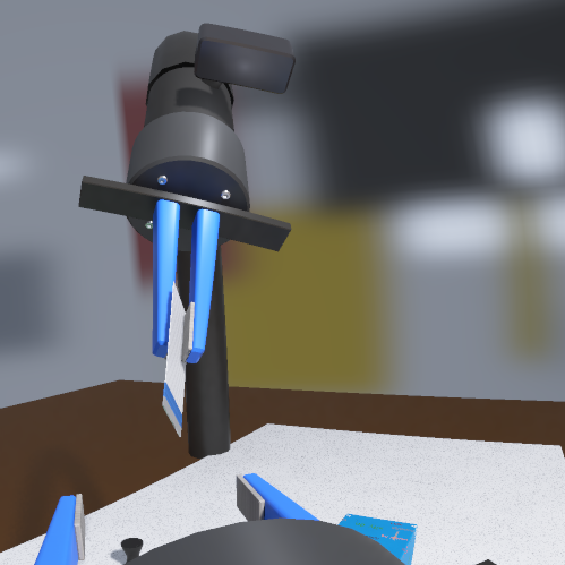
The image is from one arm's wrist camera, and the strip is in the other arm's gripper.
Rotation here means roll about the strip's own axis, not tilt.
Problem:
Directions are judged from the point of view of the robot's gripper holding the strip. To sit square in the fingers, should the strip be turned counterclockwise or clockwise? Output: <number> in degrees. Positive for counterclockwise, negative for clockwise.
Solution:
27.9

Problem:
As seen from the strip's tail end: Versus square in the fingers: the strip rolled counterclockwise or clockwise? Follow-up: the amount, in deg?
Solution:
clockwise, 27.9 deg
